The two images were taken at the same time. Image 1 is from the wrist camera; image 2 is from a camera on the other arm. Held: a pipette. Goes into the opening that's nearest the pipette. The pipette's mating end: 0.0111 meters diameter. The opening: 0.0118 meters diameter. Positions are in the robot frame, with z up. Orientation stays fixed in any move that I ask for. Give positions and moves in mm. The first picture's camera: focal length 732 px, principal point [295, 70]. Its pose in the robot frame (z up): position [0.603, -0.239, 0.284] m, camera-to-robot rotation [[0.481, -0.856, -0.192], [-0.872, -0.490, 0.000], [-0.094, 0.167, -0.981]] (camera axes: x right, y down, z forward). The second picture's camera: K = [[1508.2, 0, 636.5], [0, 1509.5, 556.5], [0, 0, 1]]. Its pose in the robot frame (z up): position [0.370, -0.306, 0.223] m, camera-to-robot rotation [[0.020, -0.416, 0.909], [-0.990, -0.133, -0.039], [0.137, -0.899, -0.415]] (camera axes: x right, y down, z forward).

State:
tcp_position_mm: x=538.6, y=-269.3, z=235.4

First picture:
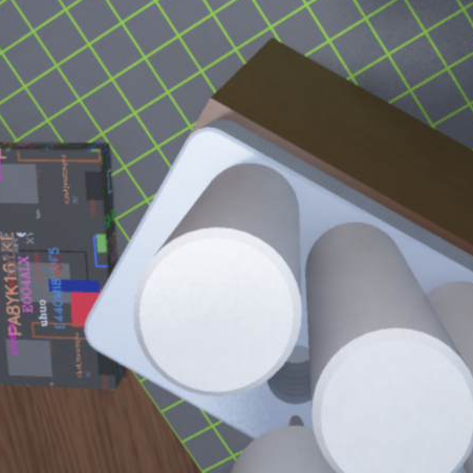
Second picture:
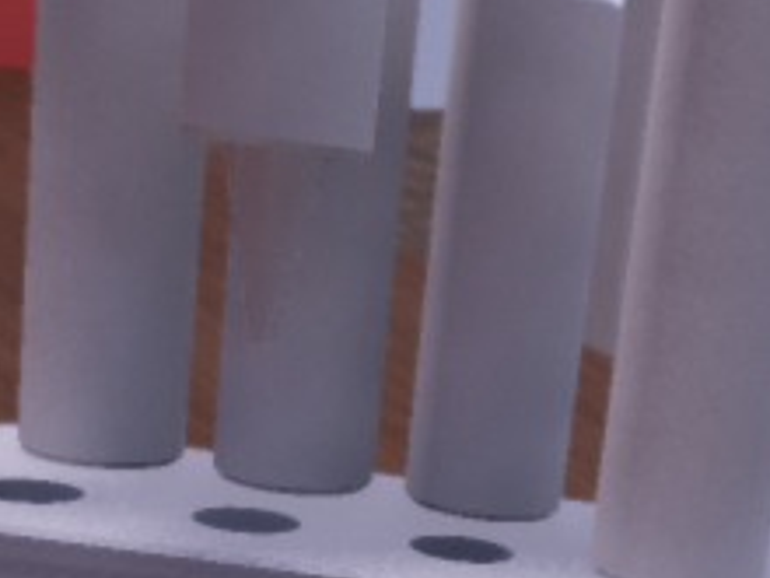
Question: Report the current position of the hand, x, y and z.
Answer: x=538.6, y=-269.3, z=235.4

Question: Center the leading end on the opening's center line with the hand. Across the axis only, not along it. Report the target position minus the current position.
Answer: x=0.1, y=0.0, z=0.0

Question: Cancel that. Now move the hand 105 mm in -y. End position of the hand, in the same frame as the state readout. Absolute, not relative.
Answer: x=538.6, y=-374.3, z=235.4
